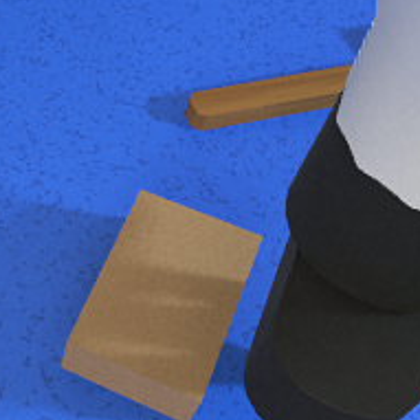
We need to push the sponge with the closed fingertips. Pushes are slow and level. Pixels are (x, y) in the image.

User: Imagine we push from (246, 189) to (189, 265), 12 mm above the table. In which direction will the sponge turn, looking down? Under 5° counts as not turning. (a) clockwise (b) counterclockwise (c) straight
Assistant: c
